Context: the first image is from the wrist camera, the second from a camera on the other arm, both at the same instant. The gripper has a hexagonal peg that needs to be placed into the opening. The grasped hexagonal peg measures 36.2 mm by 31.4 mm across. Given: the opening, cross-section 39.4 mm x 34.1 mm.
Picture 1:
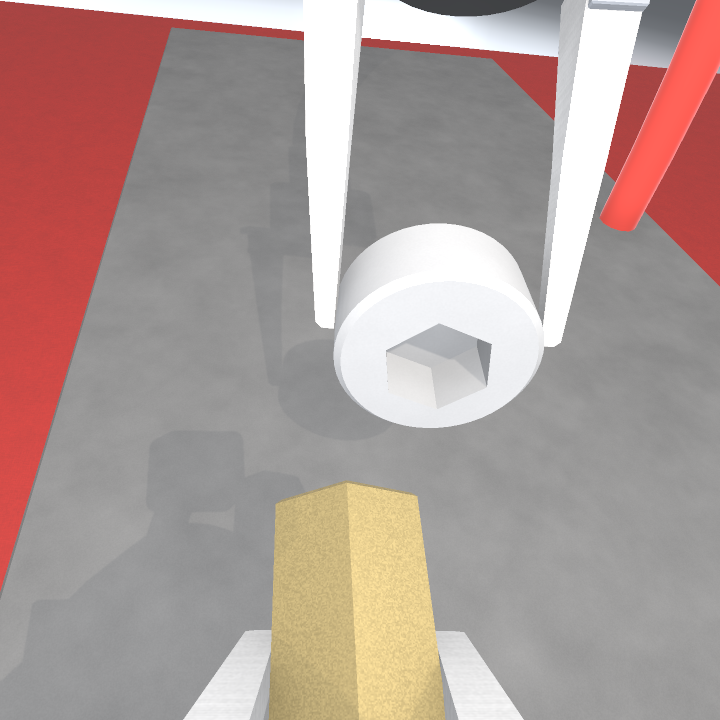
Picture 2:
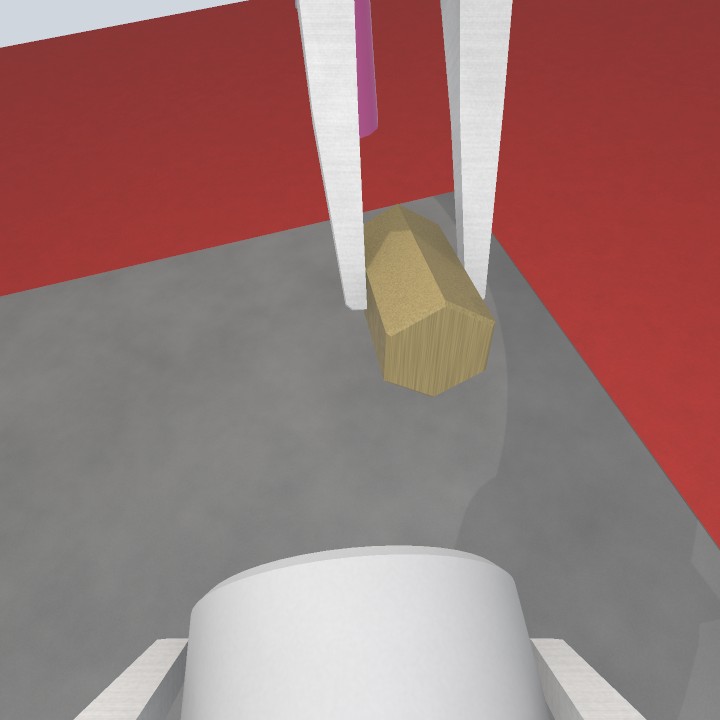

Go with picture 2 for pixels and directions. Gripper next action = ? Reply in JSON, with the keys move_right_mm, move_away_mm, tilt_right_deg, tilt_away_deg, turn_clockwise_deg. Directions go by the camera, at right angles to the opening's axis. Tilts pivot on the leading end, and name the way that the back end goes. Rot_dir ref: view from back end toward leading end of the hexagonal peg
{"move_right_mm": -30.7, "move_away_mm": 6.6, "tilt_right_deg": 5, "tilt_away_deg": -10, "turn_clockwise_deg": -5}
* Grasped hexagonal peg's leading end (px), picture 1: [346, 510]
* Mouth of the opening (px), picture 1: [437, 369]
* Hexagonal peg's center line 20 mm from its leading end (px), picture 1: [351, 600]
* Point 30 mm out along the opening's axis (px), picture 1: [448, 439]
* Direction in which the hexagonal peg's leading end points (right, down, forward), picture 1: [-0.06, -0.80, 0.60]
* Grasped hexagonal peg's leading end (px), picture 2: [439, 354]
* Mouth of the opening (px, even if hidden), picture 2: [354, 601]
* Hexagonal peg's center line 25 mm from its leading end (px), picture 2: [418, 305]
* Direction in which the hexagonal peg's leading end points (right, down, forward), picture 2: [0.16, 0.64, -0.75]
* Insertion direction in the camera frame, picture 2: [0.09, 0.78, -0.62]
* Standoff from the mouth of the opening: 61 mm
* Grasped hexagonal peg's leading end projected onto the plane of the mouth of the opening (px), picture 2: [490, 574]
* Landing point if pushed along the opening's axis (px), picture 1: [350, 343]

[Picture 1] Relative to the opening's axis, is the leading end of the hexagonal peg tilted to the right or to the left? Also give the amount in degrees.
3 degrees left
